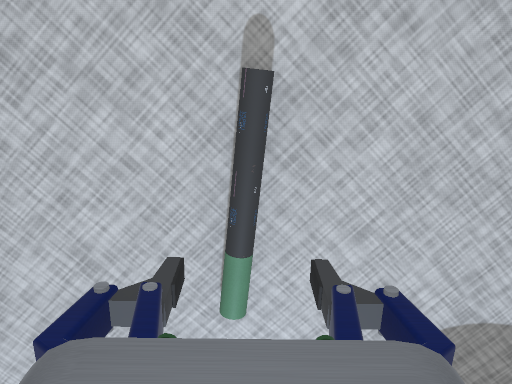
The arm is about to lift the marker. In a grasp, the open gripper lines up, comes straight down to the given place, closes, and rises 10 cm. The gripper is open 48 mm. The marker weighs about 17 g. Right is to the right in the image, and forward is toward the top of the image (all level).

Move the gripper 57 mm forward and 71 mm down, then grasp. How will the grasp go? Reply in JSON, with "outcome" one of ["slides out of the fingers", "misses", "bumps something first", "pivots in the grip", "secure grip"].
{"outcome": "secure grip"}

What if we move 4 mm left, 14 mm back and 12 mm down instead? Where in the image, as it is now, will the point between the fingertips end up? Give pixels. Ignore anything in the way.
(238, 284)

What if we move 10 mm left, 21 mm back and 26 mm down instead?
(227, 283)
